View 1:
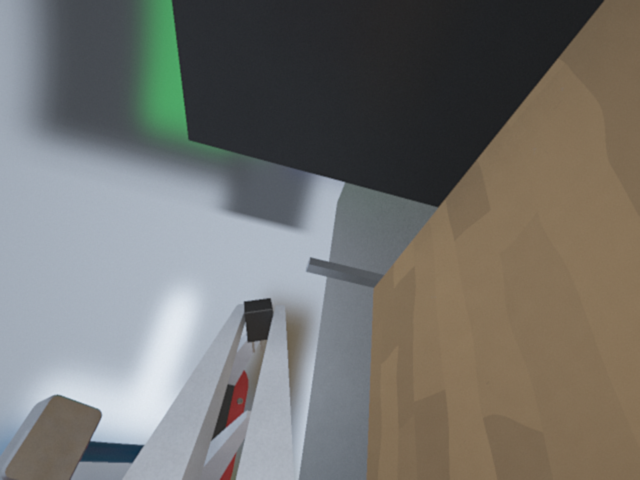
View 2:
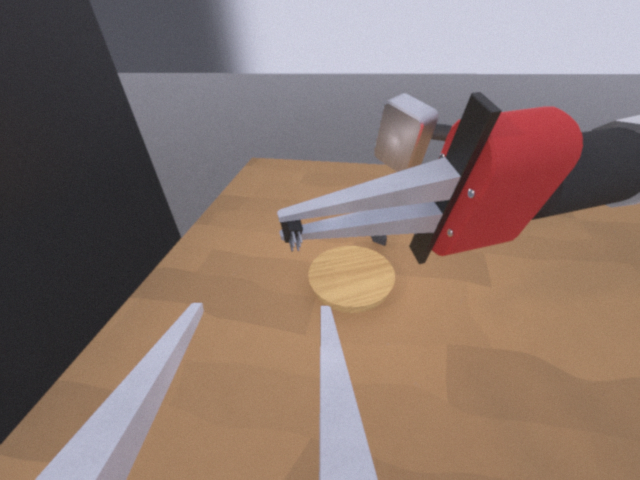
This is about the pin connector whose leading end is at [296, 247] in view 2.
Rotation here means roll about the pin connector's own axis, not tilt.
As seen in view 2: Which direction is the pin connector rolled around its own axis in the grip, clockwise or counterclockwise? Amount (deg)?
clockwise, 14°
